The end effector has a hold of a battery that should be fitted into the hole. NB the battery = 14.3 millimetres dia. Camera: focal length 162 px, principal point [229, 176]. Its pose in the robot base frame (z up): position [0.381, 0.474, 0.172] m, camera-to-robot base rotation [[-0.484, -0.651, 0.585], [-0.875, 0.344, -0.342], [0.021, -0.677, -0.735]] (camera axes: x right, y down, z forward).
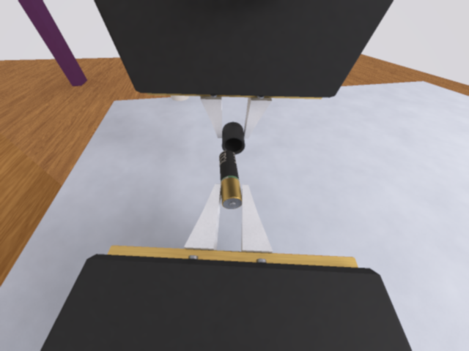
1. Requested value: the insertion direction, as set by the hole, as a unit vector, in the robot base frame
[0.88, -0.47, 0.06]

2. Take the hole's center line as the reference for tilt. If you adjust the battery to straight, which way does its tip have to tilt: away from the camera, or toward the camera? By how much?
Toward the camera, 4 degrees

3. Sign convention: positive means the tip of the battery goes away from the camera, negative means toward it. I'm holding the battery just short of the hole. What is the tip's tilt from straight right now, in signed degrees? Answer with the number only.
4

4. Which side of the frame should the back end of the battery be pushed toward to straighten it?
Left

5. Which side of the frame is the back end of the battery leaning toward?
Right

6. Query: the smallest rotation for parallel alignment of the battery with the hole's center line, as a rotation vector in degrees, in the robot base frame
[-2, -4, -4]
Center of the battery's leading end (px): [227, 156]
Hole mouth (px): [233, 146]
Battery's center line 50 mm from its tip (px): [232, 203]
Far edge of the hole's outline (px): [233, 152]
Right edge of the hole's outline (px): [242, 146]
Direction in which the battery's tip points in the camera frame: [-0.08, -0.73, 0.68]
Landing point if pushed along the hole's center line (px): [227, 145]
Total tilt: 6°
